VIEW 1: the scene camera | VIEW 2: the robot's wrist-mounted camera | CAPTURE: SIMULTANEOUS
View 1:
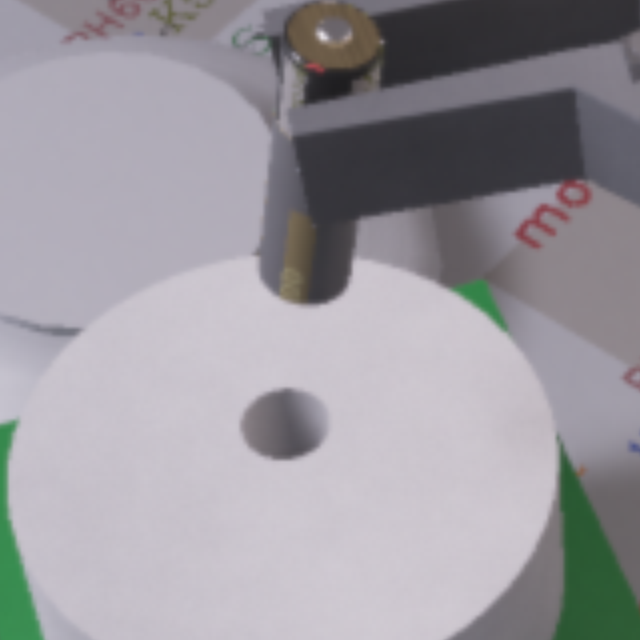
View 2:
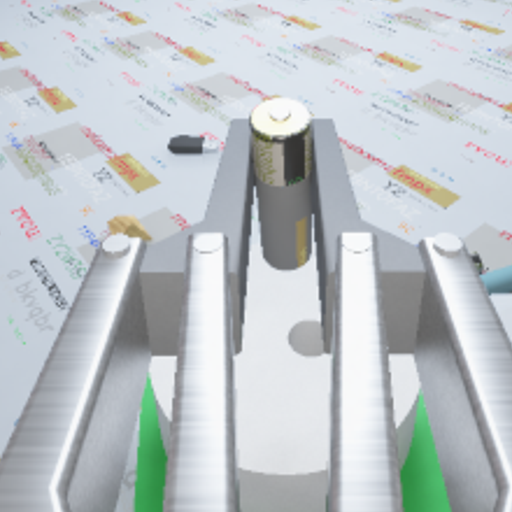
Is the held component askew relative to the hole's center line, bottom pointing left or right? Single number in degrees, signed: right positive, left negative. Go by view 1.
-10
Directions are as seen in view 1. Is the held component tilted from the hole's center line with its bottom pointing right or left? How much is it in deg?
10 degrees left
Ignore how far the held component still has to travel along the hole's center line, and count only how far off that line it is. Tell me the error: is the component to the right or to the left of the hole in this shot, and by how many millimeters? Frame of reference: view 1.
To the right, 7 millimeters
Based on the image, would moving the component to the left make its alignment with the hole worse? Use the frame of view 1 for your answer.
No
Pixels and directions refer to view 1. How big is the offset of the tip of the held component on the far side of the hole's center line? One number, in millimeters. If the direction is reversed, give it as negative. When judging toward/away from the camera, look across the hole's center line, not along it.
-7
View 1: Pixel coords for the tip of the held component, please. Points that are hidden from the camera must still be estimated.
[304, 271]
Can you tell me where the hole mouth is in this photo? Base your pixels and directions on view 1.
[285, 424]
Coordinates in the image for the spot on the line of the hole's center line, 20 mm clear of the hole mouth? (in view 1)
[272, 345]
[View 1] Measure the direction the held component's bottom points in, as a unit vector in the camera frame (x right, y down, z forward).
[-0.18, 0.50, 0.84]
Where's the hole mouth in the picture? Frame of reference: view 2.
[310, 337]
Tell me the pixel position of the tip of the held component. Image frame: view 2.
[286, 250]
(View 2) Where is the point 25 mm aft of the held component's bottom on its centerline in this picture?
[283, 190]
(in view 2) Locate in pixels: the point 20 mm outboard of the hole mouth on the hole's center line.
[311, 294]
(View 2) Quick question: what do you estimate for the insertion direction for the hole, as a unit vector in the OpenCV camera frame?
[0.01, 0.87, 0.49]
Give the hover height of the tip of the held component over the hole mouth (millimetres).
44
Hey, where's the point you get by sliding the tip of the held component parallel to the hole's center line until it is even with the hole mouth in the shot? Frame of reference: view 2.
[287, 354]
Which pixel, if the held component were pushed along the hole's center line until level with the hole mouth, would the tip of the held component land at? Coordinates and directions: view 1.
[330, 452]
